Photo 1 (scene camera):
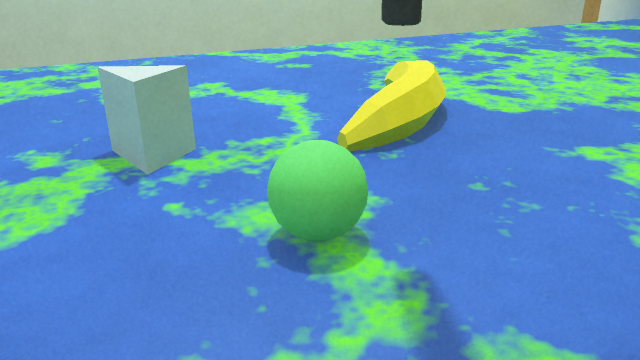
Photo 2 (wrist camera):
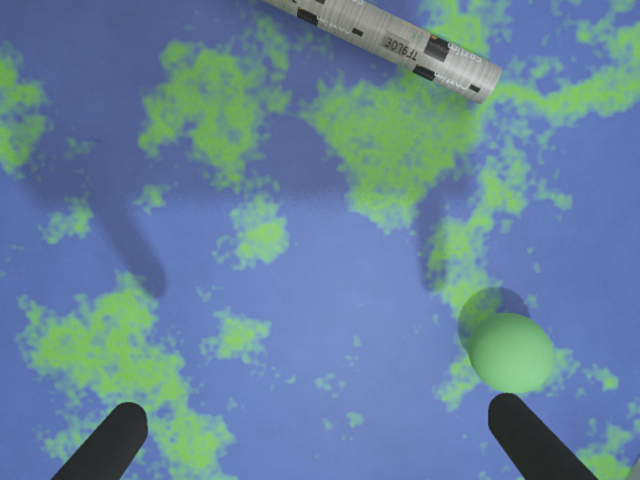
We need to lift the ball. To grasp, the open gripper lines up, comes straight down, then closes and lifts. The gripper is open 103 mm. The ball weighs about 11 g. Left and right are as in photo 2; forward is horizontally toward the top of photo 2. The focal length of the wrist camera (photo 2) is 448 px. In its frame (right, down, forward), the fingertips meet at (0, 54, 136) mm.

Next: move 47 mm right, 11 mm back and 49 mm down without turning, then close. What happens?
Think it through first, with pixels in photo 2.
Open fingertips: (307, 385) and (553, 379)
Their height above the table: 21 mm
Way in: clear.
The fingers overlap it by 12 mm from their tips.
They only catch its edge, so the first finger pushes it aside.
Answer: A finger catches its edge, and pushes it aside.

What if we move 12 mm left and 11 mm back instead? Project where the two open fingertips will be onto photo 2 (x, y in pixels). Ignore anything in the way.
(109, 458) and (445, 450)

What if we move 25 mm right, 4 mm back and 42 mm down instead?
(249, 375) and (506, 369)

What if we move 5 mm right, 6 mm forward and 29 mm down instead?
(189, 365) and (469, 358)

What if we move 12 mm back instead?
(150, 459) and (485, 451)
